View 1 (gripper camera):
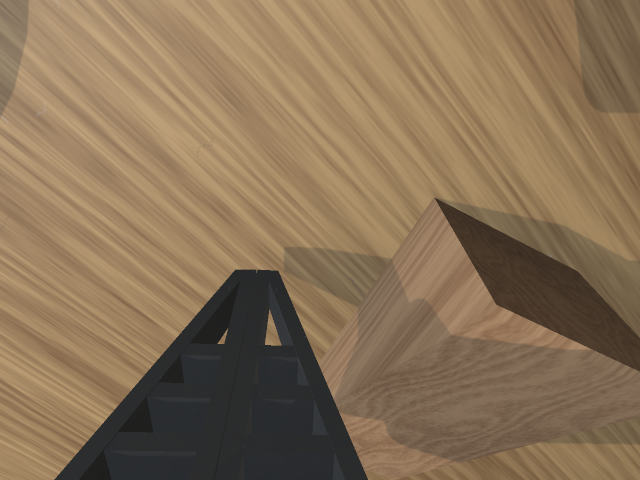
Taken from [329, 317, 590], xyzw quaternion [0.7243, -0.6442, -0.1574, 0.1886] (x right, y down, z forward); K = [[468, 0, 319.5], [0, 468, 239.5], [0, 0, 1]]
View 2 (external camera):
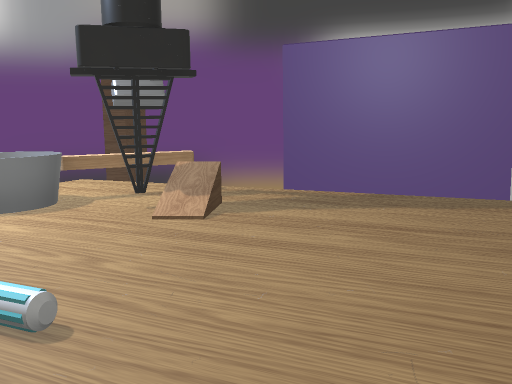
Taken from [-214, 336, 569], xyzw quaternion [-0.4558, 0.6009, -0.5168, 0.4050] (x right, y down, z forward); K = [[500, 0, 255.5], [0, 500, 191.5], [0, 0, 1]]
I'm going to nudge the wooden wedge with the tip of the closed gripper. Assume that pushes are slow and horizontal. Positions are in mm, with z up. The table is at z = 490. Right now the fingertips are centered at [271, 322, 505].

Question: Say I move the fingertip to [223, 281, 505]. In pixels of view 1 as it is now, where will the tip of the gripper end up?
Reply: [398, 444]

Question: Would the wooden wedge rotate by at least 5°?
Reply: Yes

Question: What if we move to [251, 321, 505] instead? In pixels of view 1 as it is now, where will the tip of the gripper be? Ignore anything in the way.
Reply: [255, 351]

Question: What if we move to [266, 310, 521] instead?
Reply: [308, 357]
